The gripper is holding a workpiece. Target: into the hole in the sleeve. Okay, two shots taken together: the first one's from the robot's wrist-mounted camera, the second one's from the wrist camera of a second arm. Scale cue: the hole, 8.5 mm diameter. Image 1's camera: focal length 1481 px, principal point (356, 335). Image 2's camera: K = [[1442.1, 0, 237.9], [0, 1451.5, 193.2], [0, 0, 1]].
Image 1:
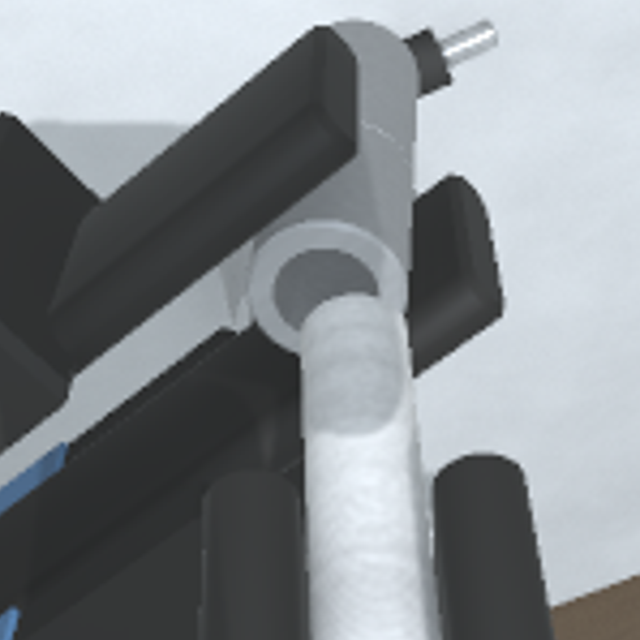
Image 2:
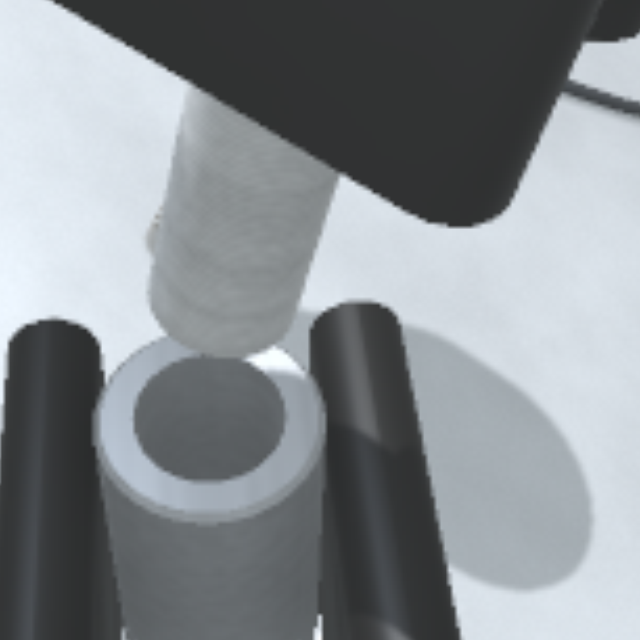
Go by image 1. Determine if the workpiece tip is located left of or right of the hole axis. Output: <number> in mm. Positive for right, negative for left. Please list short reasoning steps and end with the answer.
Leading end at (353, 325), hole at (326, 294)
Gap along the axis ≈ 6.0 mm
Pushed straight in, it lands at (357, 284)
Its miss has a component of 30.2 px right
Scale that way ≈ 12.71 px/mm
Offset = 30.2 / 12.71 = 2.4 mm
Final answer: 2.4

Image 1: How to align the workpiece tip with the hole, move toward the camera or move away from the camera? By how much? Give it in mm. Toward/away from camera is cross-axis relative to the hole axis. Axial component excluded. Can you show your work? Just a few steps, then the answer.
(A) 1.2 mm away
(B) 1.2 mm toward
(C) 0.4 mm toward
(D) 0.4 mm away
Image 1: leading end at (353, 325), hole at (326, 294)
Image 2: leading end at (218, 309), hole at (209, 416)
Let g be the gap along the axis, d the offset away from image 1's camera, and s the offset to the right in image 1
s ≈ 2.4 mm
In image 1 it looks 2.0 mm out along the axis: 0.52 g + 0.85 d - 0.02 s = 2.0
In image 2 it looks 5.5 mm out along the axis: 0.57 g - 0.6 d + 0.57 s = 5.5
Solving: g = 6.0 mm, d = -1.2 mm
Final answer: A

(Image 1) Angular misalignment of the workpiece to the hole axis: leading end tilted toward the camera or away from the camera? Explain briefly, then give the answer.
Leading end at (353, 325)
20 mm back along its center line: (368, 528)
If it were straight, that would be at (335, 493)
The difference has a component of 34.1 px away from the camera
At about 12.04 px/mm, that's 34.1 / 12.04 = 2.8 mm
Its rear end leans asin(2.8 / 20) = 8° that way, so its leading end points toward the camera
Final answer: toward
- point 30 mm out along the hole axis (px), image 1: (291, 546)
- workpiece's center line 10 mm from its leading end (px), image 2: (251, 182)
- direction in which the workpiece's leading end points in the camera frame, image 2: [-0.17, 0.67, 0.72]
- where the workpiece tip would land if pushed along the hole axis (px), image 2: (221, 376)

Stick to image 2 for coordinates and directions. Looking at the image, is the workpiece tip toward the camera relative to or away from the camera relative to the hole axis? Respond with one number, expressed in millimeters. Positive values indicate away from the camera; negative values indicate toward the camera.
2.6

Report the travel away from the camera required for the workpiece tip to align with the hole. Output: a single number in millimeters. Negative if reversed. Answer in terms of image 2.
-2.6
